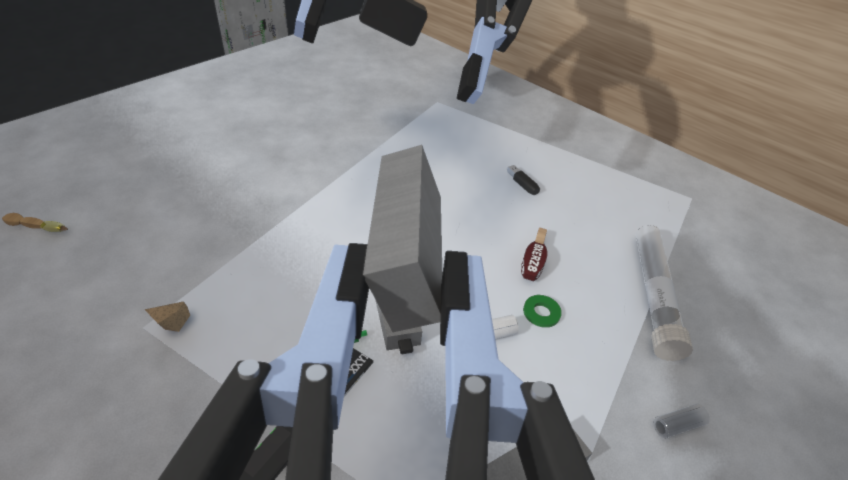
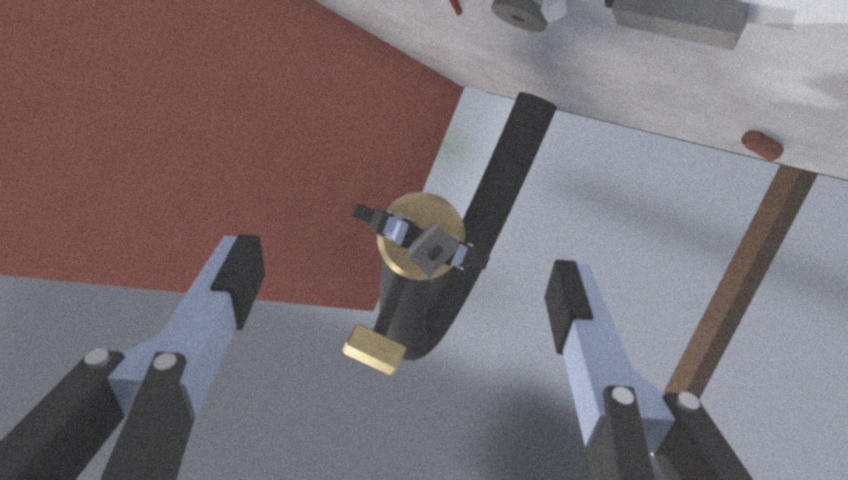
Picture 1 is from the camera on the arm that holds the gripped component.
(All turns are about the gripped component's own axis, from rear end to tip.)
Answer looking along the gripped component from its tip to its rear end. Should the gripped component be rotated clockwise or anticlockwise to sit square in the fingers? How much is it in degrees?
22° anticlockwise
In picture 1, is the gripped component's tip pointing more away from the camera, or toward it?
Away
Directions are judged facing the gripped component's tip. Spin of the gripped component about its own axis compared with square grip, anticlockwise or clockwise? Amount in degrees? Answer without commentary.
22° clockwise
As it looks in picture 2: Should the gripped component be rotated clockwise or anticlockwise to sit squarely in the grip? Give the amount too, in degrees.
22° anticlockwise
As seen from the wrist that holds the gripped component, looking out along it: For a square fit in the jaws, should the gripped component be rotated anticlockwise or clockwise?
Clockwise
